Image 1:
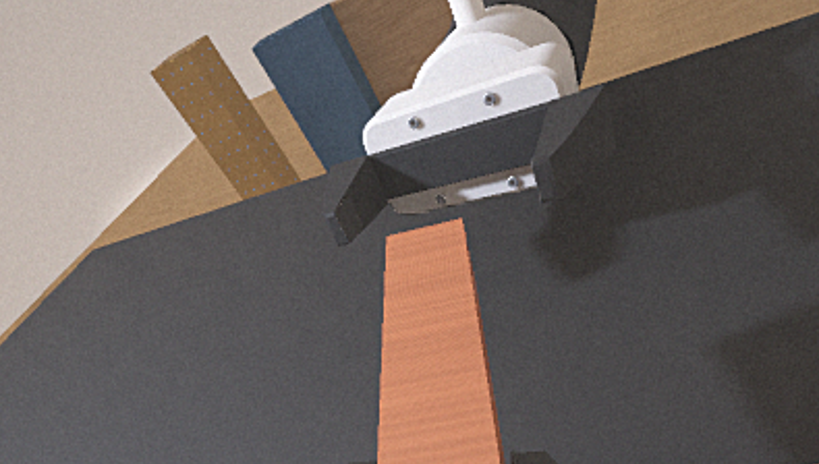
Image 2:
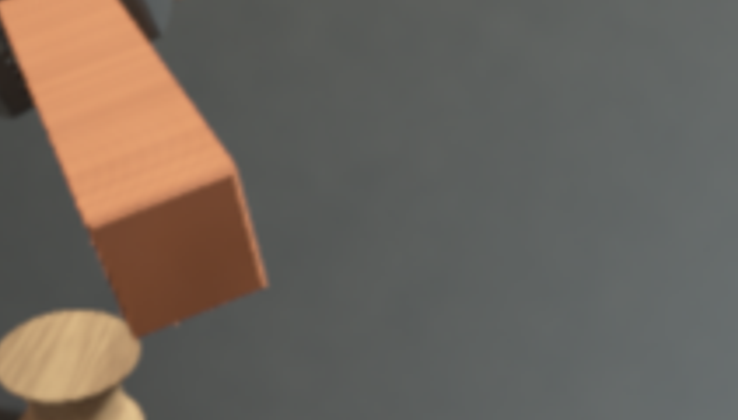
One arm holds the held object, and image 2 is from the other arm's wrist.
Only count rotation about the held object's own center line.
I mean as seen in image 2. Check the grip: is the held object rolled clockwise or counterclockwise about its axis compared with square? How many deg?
clockwise, 9°
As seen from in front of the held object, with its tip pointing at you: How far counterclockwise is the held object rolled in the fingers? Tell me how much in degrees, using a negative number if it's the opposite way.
-9
